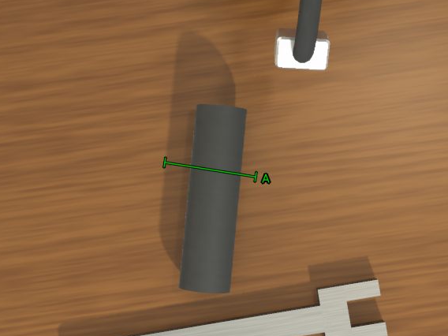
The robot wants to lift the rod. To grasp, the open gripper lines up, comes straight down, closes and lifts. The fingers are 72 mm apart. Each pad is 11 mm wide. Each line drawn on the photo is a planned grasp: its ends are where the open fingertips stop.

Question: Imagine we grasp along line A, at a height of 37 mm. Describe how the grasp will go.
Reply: It slips out of the fingers as they lift.
